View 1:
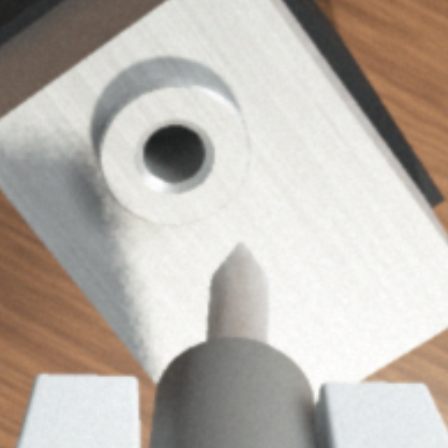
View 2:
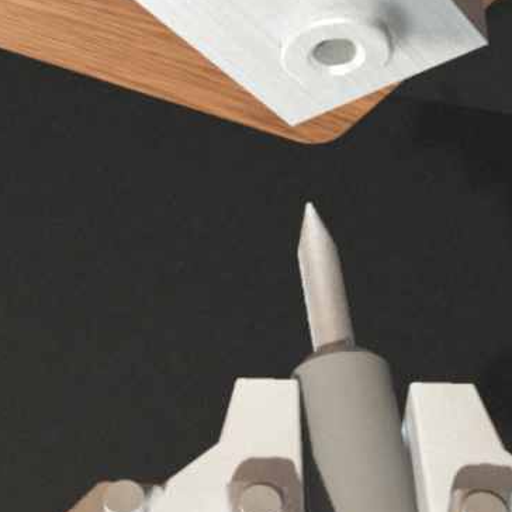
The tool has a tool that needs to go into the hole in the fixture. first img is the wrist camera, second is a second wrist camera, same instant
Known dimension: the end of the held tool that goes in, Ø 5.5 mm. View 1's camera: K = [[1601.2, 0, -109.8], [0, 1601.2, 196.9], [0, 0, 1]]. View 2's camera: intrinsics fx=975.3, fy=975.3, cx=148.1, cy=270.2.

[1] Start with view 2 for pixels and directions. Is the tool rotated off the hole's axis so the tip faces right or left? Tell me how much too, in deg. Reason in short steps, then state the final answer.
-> Tip at (308, 204)
30 mm back along its center line: (341, 388)
If it were straight, that would be at (312, 398)
The difference has a component of 29.4 px right
At about 7.7 px/mm, that's 29.4 / 7.7 = 3.8 mm
Its rear end leans asin(3.8 / 30) = 7° that way, so its tip points left
Answer: left, 7°
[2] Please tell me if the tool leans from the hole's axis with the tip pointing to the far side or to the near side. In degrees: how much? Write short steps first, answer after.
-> If it were straight, the tool would be seen about 60° from end-on
It's seen about 54° from end-on
Its rear end leans 60 - 54 = 6° to the near side, so its tip points to the far side
Answer: far side, 6°
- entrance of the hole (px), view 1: (174, 156)
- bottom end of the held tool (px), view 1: (241, 244)
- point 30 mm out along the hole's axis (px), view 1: (195, 259)
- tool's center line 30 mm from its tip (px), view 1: (233, 418)
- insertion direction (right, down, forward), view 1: [0.10, -0.35, 0.93]
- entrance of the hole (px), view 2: (335, 57)
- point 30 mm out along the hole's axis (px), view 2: (341, 222)
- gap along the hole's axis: 26.9 mm
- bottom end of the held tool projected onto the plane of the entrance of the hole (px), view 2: (306, 58)
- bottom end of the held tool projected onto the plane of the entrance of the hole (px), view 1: (216, 154)
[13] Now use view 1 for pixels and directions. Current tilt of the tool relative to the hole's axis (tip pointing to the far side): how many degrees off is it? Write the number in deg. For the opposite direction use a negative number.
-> -4
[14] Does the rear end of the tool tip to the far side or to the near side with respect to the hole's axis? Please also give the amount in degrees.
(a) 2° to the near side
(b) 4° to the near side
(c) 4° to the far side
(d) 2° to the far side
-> c
